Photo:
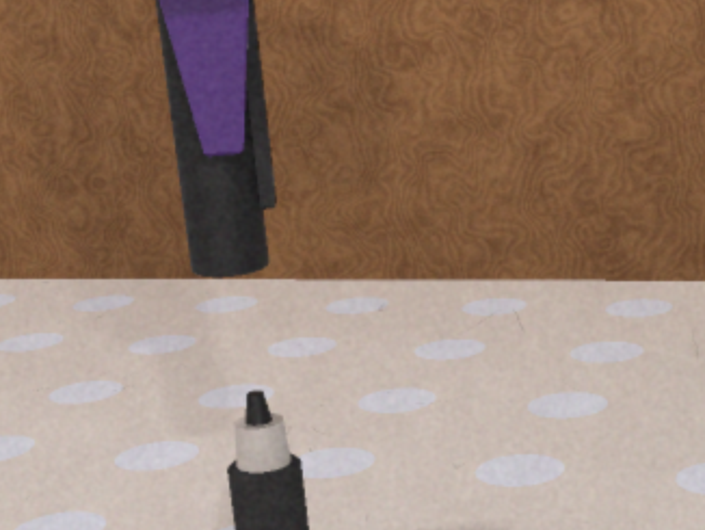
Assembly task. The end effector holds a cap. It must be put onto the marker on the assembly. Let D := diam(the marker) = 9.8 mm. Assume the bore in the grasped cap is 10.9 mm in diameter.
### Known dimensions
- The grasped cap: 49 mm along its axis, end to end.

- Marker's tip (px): [255, 392]
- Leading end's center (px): [230, 267]
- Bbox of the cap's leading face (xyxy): [191, 257, 269, 278]
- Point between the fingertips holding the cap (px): [223, 144]
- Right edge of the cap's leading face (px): [269, 263]
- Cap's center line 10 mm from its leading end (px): [223, 210]
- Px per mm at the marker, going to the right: 5.7
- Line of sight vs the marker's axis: 73°
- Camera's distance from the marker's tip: 28.6 cm
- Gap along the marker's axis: 23 mm
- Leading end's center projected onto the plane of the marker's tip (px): [247, 396]
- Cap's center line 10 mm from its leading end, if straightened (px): [223, 209]

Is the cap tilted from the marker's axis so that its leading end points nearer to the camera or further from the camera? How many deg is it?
1° further
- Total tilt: 1°
